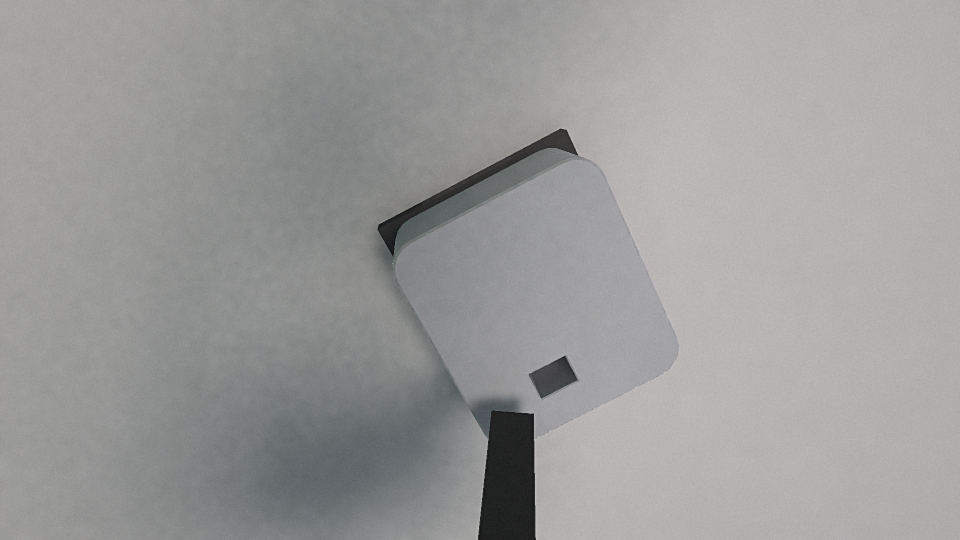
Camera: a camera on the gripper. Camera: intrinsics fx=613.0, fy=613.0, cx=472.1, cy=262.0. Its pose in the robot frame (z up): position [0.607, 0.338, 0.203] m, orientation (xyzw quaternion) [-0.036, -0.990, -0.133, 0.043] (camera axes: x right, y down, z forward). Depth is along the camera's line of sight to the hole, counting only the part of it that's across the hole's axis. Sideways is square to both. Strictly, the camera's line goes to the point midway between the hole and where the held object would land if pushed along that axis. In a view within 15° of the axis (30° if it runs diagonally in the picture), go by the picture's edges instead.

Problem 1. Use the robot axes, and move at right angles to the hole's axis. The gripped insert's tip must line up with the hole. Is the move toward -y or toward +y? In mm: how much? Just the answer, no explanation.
-y, 7.3 mm
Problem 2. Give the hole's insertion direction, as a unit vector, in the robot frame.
[0.00, 0.00, -1.00]
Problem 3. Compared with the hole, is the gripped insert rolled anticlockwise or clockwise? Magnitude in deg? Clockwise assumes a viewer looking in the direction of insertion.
clockwise, 29°
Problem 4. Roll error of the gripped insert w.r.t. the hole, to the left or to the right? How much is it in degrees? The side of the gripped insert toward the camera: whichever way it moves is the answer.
right, 29°
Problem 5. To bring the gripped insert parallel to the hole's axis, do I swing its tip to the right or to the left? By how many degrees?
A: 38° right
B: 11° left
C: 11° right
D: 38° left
B
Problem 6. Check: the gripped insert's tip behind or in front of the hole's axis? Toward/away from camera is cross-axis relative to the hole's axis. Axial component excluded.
behind
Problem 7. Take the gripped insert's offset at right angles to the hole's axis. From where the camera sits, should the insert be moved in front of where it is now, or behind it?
in front
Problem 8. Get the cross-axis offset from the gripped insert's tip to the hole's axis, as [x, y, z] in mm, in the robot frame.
[-14.4, -7.3, 0.0]
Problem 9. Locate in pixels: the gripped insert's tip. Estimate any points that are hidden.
(511, 423)
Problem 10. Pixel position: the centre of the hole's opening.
(553, 377)
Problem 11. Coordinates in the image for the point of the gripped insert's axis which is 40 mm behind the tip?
(507, 526)
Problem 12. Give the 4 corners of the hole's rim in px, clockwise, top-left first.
(528, 375), (565, 356), (578, 380), (541, 399)
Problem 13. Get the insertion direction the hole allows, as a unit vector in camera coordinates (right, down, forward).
[-0.10, -0.26, 0.96]
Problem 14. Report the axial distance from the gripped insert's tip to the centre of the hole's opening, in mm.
10.8 mm
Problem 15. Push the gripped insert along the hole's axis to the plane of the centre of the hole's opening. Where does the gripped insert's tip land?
(506, 405)
